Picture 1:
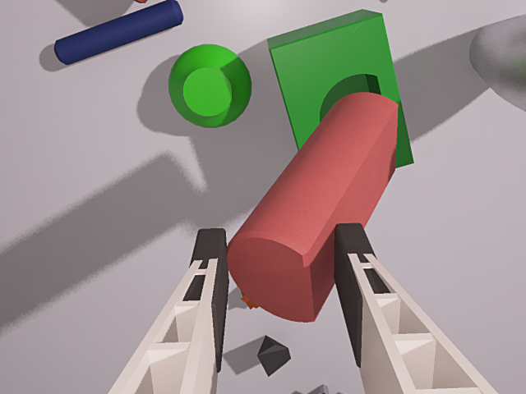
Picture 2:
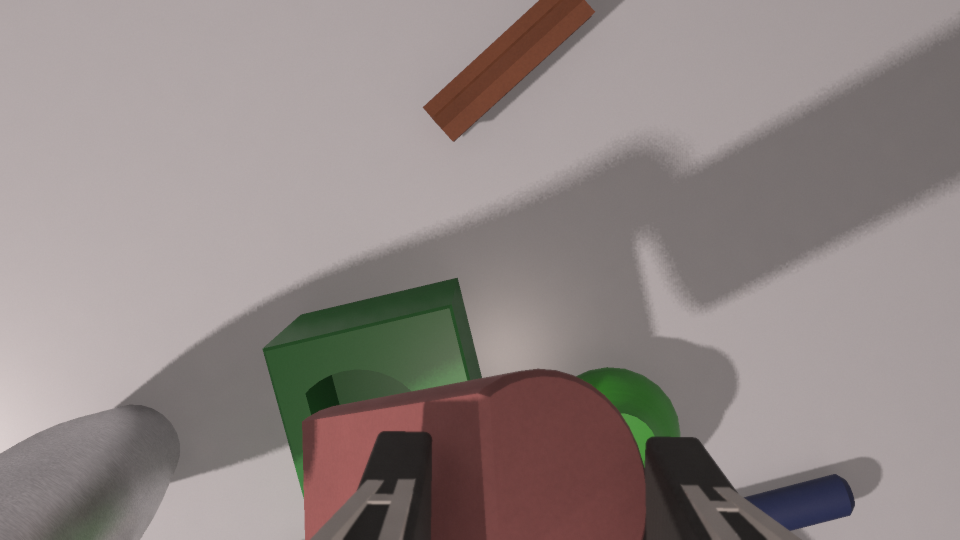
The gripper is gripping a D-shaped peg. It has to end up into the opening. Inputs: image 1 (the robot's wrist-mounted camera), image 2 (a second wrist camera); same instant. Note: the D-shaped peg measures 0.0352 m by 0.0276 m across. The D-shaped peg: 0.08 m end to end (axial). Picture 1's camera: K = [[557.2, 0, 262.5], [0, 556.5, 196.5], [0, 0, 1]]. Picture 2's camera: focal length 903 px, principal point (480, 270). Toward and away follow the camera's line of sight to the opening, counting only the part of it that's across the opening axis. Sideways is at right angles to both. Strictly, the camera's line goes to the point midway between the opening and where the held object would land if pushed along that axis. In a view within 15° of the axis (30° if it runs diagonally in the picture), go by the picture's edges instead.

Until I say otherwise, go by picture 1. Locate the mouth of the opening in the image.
(361, 116)

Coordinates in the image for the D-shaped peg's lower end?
(371, 132)

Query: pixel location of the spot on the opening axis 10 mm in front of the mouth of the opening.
(365, 121)

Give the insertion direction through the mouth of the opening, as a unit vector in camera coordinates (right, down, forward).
[-0.01, -0.36, 0.93]

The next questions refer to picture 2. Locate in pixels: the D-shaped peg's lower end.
(347, 488)

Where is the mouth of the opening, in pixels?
(360, 439)

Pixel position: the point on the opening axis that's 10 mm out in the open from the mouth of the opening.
(354, 453)

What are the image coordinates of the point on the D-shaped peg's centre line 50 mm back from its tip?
(454, 492)

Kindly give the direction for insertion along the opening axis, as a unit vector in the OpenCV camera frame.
[0.01, -0.13, 0.99]

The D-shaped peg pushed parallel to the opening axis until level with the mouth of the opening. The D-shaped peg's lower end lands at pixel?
(366, 442)

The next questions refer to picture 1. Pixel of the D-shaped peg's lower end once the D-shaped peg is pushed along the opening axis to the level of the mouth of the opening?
(357, 114)

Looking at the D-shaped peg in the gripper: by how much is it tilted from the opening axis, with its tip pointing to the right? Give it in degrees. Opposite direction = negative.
28

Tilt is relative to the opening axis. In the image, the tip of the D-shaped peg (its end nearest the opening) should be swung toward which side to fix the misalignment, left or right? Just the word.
left

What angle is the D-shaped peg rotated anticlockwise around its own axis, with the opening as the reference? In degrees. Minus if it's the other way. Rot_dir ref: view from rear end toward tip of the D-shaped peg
-15

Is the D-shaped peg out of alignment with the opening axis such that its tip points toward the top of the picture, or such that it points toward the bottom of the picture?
Up

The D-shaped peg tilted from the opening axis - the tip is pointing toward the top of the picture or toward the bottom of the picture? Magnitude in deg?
Up, 19°

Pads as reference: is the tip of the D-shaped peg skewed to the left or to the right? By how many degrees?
Right, 29°

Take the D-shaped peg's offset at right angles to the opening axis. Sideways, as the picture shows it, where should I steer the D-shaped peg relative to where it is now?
Further right

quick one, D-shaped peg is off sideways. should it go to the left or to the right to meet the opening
to the right
